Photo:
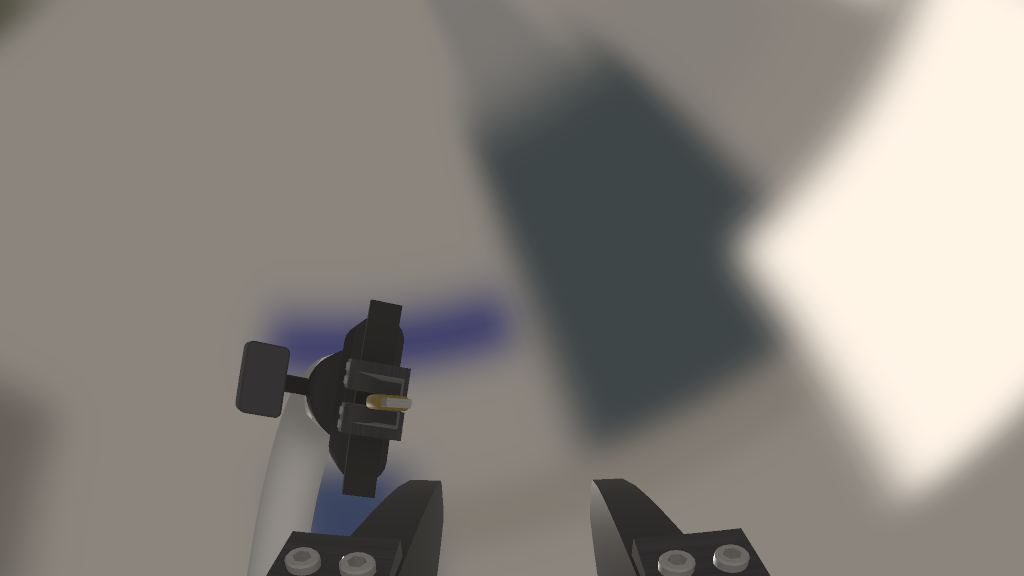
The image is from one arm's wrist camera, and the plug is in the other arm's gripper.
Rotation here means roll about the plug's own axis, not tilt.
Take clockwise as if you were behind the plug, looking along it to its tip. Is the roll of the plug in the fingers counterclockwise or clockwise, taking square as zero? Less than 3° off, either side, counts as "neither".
clockwise
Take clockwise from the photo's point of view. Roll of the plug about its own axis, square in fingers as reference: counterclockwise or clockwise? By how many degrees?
counterclockwise, 5°
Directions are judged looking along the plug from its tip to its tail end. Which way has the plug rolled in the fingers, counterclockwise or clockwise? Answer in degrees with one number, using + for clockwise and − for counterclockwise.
-5
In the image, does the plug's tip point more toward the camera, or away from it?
toward
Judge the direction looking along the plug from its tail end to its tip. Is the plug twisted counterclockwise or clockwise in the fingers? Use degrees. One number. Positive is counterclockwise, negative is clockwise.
-5
